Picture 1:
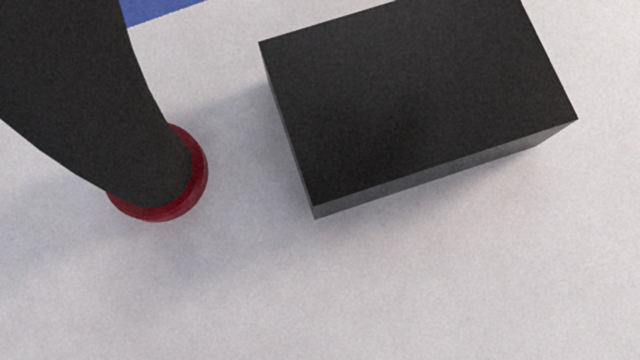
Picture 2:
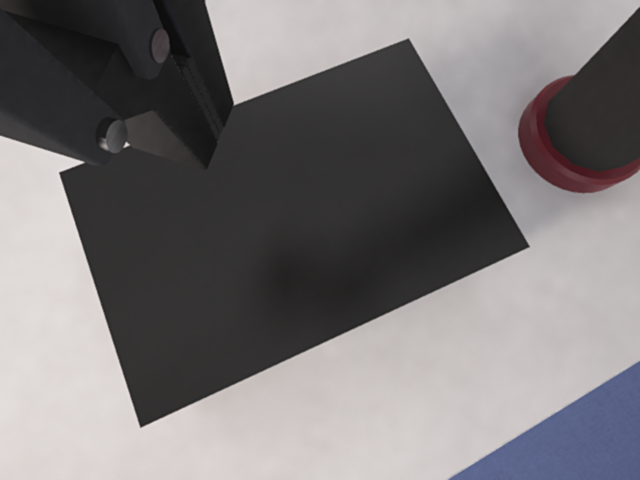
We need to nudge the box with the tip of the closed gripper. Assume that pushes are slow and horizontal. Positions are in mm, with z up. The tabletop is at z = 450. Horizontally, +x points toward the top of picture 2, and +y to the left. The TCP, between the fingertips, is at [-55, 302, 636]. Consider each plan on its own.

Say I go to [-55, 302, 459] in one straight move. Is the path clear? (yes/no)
no

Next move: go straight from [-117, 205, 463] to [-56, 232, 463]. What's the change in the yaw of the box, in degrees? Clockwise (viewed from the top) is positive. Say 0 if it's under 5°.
-21

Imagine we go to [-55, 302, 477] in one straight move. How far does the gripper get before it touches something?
About 115 mm
